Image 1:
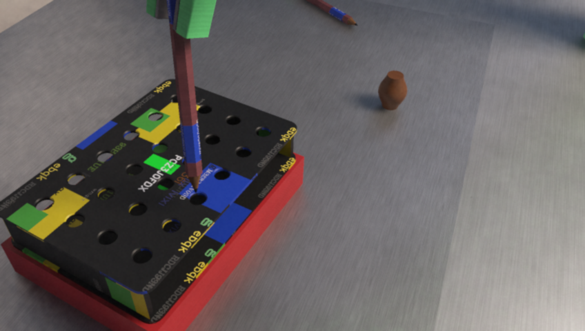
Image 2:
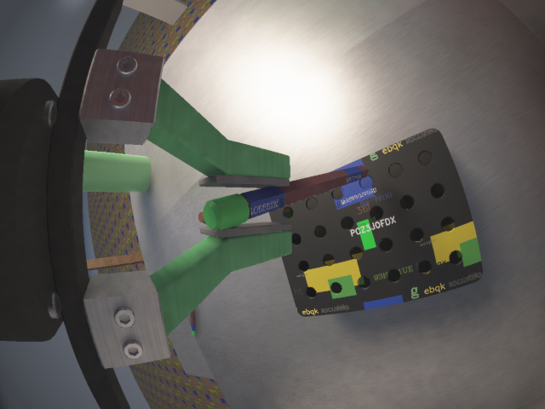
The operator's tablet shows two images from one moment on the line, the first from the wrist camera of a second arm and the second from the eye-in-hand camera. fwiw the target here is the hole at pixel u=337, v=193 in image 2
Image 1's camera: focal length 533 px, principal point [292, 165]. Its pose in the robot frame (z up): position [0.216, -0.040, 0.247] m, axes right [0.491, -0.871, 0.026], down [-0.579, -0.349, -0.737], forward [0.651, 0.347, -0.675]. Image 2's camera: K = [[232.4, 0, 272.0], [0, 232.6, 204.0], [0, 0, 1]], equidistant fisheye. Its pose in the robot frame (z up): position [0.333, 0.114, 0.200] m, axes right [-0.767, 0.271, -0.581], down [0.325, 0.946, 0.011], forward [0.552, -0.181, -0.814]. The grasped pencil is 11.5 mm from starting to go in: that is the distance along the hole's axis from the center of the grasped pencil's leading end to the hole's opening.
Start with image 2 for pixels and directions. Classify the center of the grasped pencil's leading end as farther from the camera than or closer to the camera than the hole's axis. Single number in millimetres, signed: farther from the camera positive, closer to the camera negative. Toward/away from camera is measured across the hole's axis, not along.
-19.2
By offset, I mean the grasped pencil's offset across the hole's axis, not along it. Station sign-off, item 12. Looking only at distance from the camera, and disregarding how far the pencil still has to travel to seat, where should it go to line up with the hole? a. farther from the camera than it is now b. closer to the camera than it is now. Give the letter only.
a
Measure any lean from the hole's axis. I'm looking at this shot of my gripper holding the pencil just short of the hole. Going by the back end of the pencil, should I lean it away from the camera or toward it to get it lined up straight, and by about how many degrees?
Toward the camera, 4.9°
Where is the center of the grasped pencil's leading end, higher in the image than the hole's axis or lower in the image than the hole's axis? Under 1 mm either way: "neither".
higher
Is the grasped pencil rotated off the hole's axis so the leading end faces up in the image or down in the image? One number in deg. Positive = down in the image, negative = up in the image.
-14.1
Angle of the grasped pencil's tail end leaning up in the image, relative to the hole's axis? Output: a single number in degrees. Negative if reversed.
-14.1
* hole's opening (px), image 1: [221, 173]
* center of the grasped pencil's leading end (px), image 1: [195, 192]
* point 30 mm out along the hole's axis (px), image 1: [217, 130]
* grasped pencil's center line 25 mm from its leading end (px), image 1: [191, 145]
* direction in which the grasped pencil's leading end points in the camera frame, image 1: [0.00, 0.89, 0.46]
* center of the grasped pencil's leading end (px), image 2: [367, 170]
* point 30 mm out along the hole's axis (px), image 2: [320, 191]
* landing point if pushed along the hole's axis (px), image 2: [371, 172]
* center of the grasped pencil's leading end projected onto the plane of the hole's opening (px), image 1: [198, 208]
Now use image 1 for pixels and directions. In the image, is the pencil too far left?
Yes
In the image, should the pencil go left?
No
